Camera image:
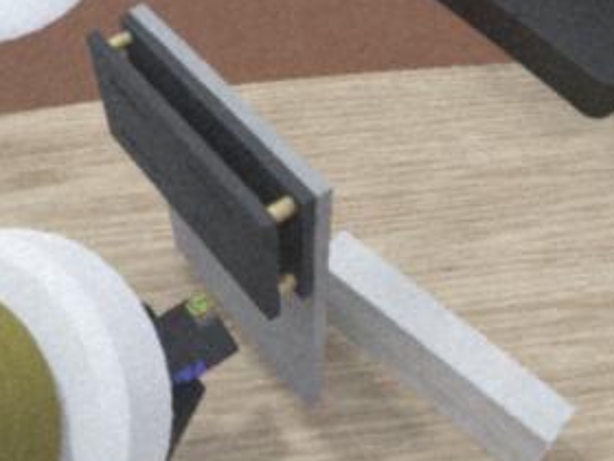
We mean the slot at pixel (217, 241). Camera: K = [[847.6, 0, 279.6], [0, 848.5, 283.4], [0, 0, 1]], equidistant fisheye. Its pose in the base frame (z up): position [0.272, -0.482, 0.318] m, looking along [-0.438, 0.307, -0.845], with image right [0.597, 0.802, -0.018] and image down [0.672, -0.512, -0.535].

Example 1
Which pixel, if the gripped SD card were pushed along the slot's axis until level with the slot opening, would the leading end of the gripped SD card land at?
(239, 308)
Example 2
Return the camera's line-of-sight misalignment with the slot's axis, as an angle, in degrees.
74°
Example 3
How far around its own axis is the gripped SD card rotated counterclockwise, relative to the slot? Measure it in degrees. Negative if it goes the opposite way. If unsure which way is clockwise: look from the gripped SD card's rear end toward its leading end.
-28
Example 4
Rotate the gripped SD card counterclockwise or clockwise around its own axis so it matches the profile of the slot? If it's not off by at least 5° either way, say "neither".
counterclockwise
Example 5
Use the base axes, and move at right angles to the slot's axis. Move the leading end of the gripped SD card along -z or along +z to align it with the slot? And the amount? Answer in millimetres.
+z, 29.3 mm
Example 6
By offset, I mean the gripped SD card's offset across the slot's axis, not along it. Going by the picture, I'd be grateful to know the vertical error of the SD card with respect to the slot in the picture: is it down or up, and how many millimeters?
Down, 22.1 mm
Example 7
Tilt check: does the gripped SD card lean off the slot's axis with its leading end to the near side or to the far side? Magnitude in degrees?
far side, 1°
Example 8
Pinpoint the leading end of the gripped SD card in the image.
(221, 319)
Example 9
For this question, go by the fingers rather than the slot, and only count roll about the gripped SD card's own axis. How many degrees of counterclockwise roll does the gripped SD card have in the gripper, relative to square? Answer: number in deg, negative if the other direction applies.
-10
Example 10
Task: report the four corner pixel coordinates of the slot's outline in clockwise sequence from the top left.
(194, 212), (240, 264), (240, 270), (195, 218)
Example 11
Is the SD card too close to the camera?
No.
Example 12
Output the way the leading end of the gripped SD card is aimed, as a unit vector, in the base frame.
[-0.01, 1.00, -0.02]
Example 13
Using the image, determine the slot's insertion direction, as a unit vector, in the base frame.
[0.00, 1.00, 0.00]
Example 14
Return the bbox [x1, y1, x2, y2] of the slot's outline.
[194, 212, 240, 270]
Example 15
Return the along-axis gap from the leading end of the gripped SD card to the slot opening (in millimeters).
7.3 mm
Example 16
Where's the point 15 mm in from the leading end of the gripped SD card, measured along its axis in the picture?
(183, 343)
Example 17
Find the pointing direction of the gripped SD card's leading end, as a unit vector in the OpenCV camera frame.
[0.80, -0.50, 0.33]
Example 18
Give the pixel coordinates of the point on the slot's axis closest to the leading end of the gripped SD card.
(197, 252)
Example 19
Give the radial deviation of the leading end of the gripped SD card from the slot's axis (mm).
30.6 mm
